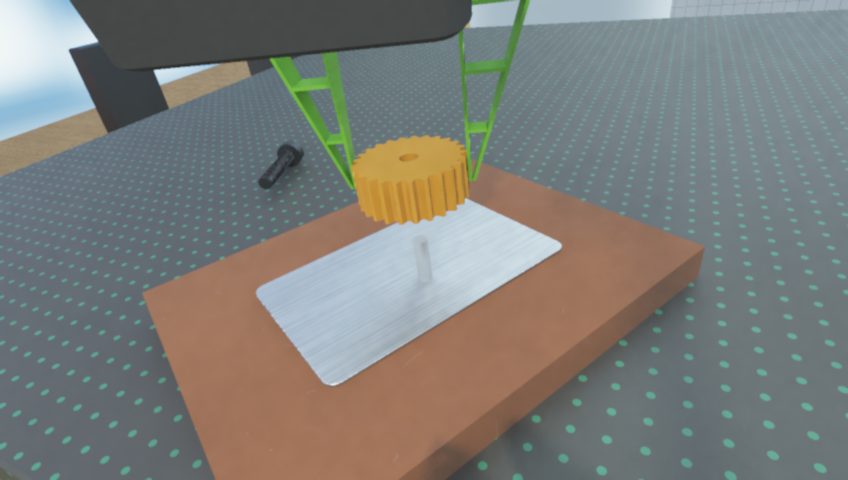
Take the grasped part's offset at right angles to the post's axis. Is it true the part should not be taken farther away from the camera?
Yes
